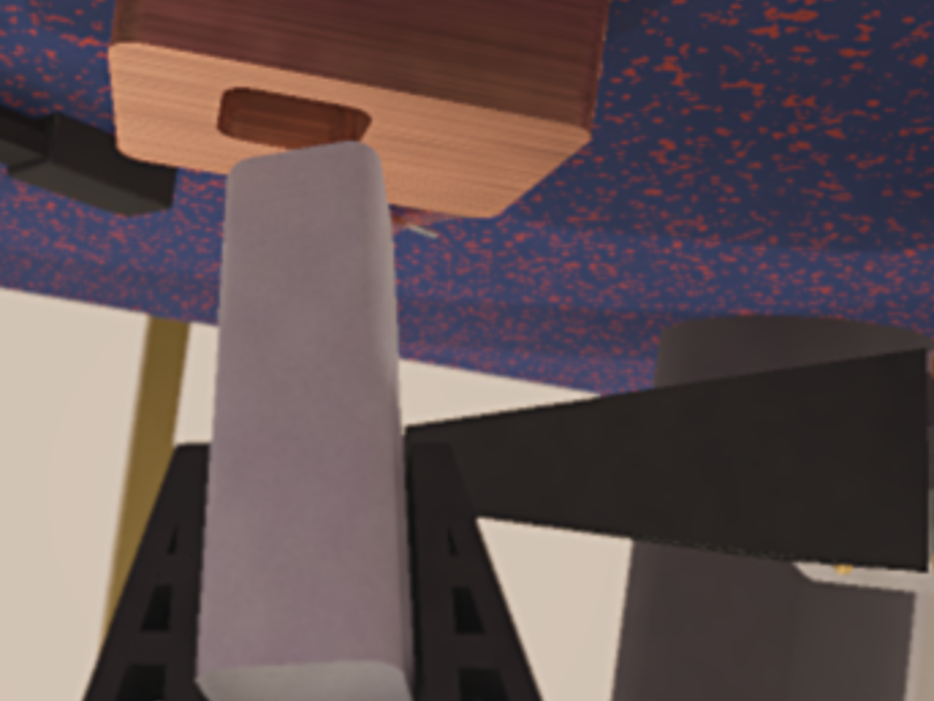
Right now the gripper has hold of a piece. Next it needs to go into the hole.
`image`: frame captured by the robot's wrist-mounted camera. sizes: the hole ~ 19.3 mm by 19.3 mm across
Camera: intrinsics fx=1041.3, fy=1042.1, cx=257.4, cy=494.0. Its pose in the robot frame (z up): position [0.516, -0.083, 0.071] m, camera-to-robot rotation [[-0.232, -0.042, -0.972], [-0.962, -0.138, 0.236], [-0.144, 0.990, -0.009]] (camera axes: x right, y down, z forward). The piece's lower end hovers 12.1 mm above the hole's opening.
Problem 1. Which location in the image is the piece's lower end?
[312, 207]
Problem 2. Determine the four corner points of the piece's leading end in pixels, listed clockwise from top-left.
[220, 162], [376, 136], [395, 249], [256, 268]
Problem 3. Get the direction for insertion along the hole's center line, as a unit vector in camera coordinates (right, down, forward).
[0.14, -0.99, 0.01]
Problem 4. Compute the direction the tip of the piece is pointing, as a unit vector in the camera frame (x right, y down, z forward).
[0.03, -0.86, 0.51]
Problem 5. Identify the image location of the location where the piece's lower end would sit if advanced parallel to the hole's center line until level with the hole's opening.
[325, 112]
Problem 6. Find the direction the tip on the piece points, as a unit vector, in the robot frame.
[-0.46, 0.21, -0.86]
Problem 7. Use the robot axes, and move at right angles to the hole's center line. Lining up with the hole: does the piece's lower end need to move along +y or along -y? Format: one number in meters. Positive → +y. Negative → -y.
+0.0055
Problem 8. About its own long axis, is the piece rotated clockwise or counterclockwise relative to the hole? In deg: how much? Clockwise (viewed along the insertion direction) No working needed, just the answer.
Counterclockwise, 21.5°
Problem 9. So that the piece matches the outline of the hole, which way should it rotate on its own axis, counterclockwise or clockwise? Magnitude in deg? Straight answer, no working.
Clockwise, 21.5°
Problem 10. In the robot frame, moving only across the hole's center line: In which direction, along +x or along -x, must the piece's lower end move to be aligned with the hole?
-x
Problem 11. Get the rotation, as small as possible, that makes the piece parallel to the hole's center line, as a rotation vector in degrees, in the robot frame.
[-13, -28, 0]
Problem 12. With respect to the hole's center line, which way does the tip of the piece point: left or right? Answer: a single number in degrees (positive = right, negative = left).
-5.3
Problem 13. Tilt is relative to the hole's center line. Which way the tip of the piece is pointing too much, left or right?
It points too much to the left.
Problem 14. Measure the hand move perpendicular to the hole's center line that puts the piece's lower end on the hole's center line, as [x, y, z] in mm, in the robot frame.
[-4.7, 5.5, 0.0]
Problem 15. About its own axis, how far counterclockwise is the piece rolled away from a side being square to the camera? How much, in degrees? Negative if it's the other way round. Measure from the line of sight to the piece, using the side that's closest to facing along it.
+10.7
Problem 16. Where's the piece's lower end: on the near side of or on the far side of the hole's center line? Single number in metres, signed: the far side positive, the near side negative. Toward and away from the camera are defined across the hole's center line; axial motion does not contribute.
-0.0058
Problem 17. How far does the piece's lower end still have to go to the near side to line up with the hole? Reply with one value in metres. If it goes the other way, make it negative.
-0.0058
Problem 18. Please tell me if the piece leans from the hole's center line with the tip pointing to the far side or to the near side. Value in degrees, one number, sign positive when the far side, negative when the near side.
+30.1
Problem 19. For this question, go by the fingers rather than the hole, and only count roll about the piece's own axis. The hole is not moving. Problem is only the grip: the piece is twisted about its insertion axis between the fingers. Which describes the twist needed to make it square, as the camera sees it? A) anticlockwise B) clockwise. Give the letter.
B
